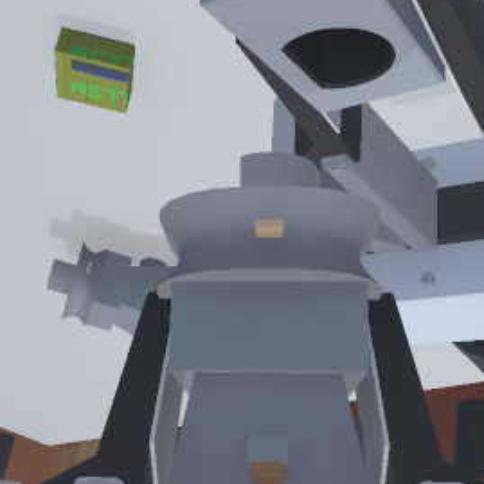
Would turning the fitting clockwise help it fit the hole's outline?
No.

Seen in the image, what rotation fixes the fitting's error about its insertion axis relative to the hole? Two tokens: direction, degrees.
anticlockwise 29.4

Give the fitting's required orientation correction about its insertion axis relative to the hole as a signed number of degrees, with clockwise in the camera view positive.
-29.4°

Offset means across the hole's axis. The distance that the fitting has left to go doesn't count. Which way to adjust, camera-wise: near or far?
Near.

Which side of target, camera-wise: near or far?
Far.

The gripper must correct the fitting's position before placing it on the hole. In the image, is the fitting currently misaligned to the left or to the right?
To the left
